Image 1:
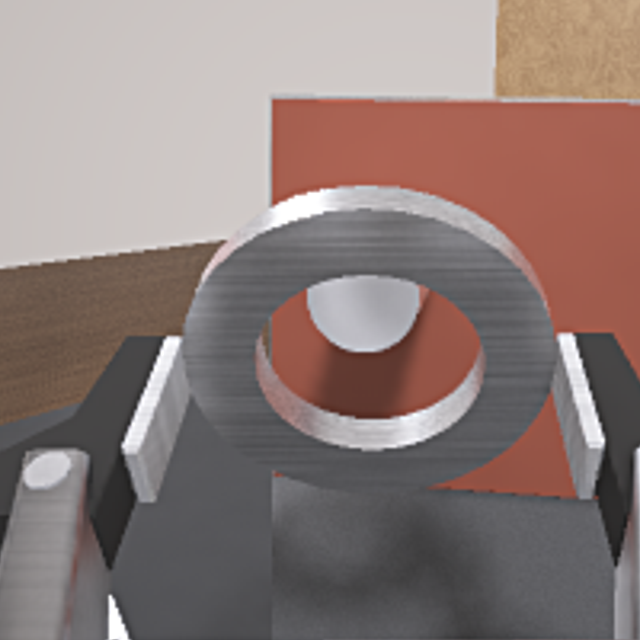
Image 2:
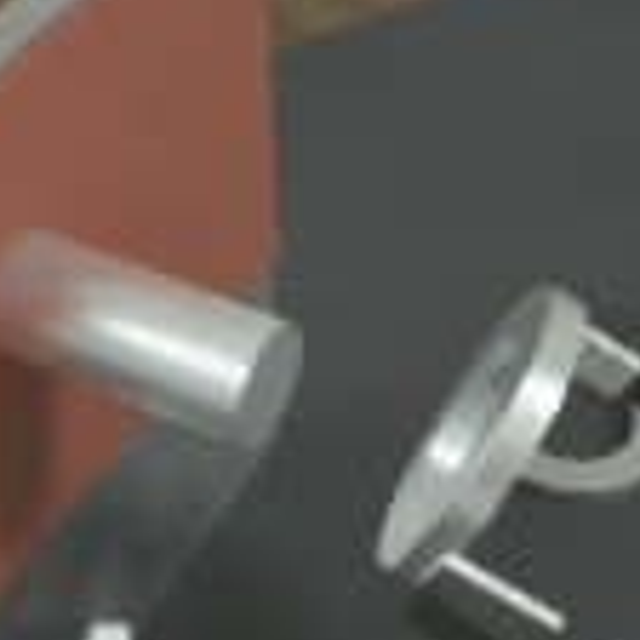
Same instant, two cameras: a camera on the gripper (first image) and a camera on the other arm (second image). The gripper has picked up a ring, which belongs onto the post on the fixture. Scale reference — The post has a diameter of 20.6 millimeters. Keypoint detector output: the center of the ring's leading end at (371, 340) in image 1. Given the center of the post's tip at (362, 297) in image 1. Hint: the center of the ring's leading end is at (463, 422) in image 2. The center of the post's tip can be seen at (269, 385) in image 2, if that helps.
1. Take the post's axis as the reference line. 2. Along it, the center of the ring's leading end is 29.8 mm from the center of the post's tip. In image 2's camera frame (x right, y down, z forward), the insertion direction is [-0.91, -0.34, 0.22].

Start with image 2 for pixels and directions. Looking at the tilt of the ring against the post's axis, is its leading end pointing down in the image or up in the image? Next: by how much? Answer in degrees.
up, 9.6°
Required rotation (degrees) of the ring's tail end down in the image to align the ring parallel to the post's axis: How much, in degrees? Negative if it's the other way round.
-9.6
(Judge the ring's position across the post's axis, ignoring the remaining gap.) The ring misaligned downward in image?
No
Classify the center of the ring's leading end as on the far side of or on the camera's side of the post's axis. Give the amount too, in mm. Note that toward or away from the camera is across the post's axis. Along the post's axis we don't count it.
far side, 4 mm
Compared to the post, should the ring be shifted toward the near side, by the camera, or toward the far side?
Toward the near side, 4 mm.
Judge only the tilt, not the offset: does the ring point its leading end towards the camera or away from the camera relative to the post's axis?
towards
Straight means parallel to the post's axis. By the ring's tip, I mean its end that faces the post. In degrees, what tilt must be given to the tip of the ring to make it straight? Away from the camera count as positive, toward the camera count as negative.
+24.0°
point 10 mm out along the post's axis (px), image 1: (352, 309)
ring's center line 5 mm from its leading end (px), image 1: (370, 364)
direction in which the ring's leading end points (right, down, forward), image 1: [0.00, -0.53, 0.85]
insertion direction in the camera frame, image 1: [0.12, -0.12, 0.98]
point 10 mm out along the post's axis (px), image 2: (327, 408)
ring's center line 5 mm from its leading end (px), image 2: (490, 439)
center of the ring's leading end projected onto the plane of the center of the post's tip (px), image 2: (290, 357)
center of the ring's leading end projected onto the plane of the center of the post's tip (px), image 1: (399, 297)
